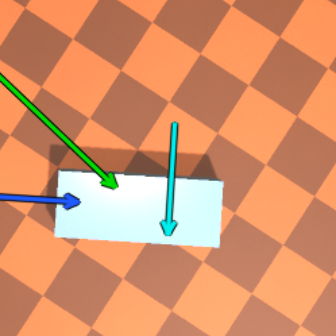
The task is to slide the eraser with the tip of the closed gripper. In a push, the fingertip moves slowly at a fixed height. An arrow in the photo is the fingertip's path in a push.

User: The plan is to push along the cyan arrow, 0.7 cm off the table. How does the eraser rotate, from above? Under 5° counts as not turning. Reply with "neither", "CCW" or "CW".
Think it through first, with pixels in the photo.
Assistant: The push goes from (174, 124) to (168, 233).
In the photo, it goes mostly down.
The center of mass is at (138, 206).
The push's line passes right of the center of mass.
Pushing down, right of the center of mass, turns it clockwise.
Answer: CW
